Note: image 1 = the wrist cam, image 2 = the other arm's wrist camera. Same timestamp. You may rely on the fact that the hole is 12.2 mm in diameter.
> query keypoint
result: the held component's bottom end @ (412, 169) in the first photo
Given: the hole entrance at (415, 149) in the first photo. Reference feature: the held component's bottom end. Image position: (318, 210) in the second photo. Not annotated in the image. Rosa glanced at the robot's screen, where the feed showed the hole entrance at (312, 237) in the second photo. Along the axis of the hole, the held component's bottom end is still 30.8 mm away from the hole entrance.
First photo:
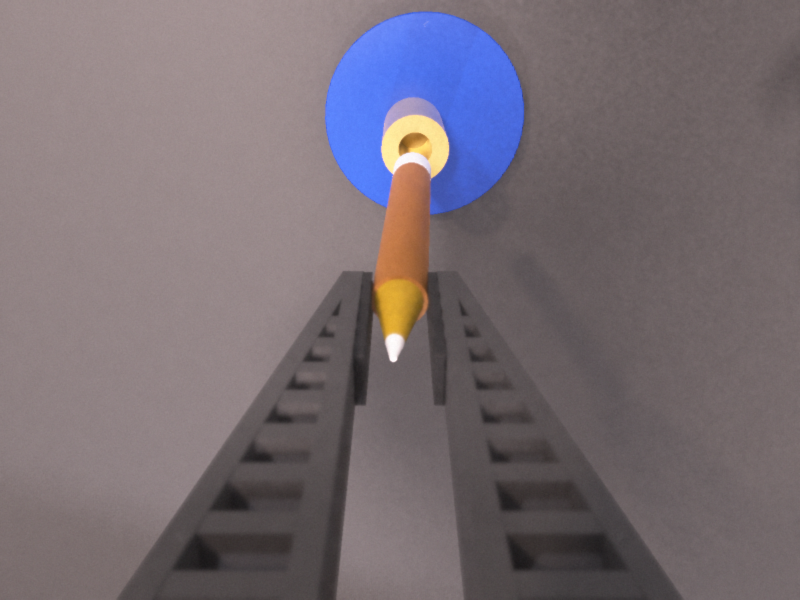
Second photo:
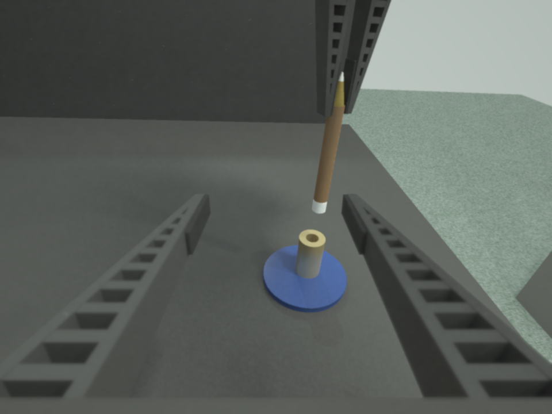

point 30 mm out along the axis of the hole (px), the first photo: (417, 170)
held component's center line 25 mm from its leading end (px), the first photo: (409, 195)
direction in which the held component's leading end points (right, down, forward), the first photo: [0.05, -0.47, 0.88]
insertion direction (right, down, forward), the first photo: [0.00, -0.42, 0.91]
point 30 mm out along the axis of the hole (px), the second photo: (316, 211)
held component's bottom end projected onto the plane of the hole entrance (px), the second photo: (313, 237)
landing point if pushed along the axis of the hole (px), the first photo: (411, 148)
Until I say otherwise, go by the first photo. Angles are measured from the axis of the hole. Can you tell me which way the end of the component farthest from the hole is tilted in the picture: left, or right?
Left
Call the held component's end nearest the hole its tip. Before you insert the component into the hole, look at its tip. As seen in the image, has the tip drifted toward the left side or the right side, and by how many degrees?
The right side, 2.7 degrees
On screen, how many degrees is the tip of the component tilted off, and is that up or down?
3.1°, up
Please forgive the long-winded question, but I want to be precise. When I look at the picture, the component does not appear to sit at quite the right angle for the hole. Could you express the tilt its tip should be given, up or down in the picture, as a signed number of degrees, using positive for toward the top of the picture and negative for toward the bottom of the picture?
-3.1°
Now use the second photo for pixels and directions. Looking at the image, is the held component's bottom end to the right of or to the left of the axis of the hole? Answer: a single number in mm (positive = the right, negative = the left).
+1.3
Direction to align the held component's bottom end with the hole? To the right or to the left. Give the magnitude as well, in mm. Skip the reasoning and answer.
1.3 mm left
